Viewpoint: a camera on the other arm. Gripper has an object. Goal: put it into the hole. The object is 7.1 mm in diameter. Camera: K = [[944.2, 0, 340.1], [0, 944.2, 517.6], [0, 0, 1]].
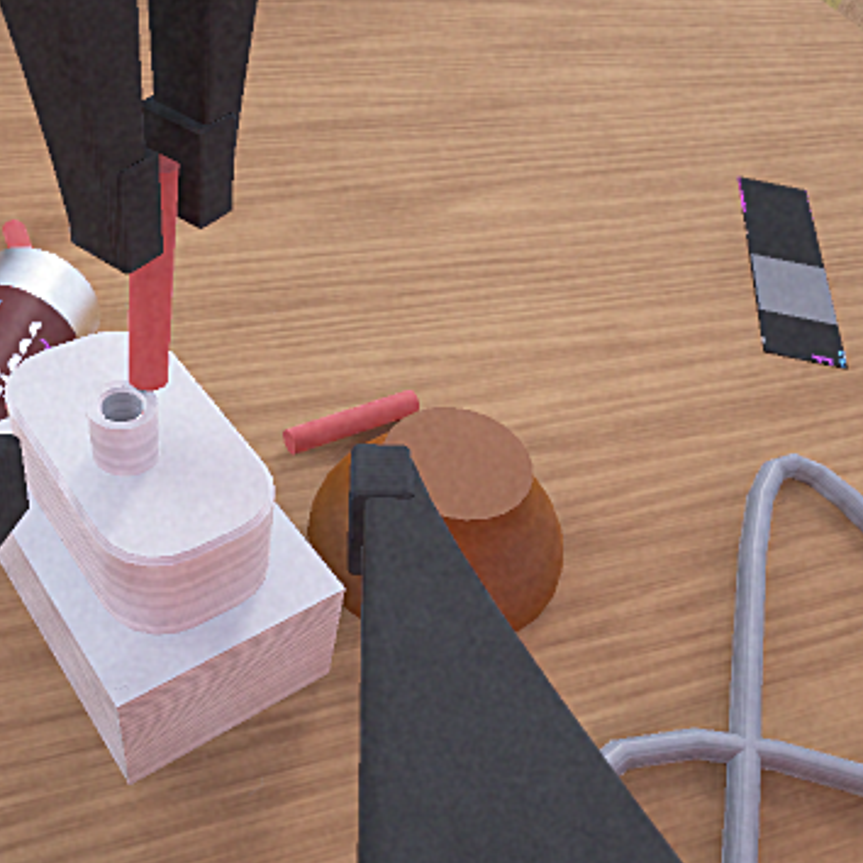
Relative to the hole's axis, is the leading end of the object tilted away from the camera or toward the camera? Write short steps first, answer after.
Leading end at (147, 379)
20 mm back along its center line: (151, 278)
If it were straight, that would be at (141, 287)
The difference has a component of 10.0 px away from the camera
At about 3.84 px/mm, that's 10.0 / 3.84 = 2.6 mm
Its rear end leans asin(2.6 / 20) = 7° that way, so its leading end points toward the camera
Answer: toward

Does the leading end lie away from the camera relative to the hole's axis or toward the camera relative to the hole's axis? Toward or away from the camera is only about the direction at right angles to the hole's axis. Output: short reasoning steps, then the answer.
Leading end at (147, 379), hole at (122, 404)
Gap along the axis ≈ 0.7 mm
Pushed straight in, it lands at (148, 382)
Its miss has a component of 20.6 px away from the camera
Scale that way ≈ 3.94 px/mm
Offset = 20.6 / 3.94 = 5.2 mm
Answer: away

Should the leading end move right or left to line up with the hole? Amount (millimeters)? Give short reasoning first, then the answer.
Leading end at (147, 379), hole at (122, 404)
Gap along the axis ≈ 0.7 mm
Pushed straight in, it lands at (148, 382)
Its miss has a component of 27.9 px right
Scale that way ≈ 5.79 px/mm
Offset = 27.9 / 5.79 = 4.8 mm
Answer: left, 4.8 mm

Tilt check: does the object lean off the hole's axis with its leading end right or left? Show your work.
Leading end at (147, 379)
20 mm back along its center line: (151, 278)
If it were straight, that would be at (141, 287)
The difference has a component of 10.9 px right
At about 6.25 px/mm, that's 10.9 / 6.25 = 1.7 mm
Its rear end leans asin(1.7 / 20) = 5° that way, so its leading end points left
Answer: left
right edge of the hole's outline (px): (143, 402)
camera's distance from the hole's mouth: 17.0 cm
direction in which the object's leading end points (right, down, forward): [-0.16, 0.73, 0.66]
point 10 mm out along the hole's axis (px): (117, 360)
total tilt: 9 deg
